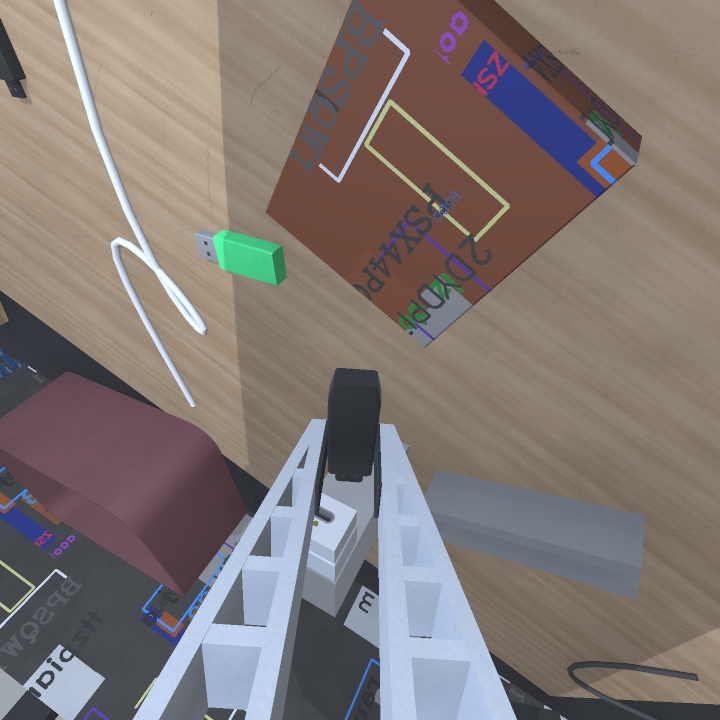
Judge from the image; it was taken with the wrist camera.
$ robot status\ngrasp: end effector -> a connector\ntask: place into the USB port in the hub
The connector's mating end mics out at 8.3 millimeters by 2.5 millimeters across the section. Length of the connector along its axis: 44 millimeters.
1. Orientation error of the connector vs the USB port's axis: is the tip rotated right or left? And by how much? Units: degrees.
1° left

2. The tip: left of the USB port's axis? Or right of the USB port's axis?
right

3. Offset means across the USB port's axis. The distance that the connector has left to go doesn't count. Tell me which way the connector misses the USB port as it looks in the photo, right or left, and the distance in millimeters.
Right, 9.0 millimeters

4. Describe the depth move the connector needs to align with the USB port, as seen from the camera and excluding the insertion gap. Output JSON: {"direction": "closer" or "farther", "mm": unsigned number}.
{"direction": "farther", "mm": 10.4}

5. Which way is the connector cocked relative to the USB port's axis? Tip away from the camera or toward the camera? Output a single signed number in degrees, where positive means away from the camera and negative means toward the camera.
0

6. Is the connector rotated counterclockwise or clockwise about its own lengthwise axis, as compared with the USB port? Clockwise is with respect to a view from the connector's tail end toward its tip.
counterclockwise

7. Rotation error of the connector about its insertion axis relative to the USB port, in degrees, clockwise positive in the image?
-25
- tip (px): (349, 478)
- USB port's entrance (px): (321, 513)
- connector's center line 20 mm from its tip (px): (351, 439)
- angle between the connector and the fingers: 68°
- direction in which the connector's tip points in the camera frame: [-0.05, 0.70, 0.71]
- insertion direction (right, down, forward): [-0.04, 0.71, 0.70]
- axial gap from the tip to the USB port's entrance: 42.5 mm
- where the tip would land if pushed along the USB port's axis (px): (346, 540)
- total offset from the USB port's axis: 13.7 mm
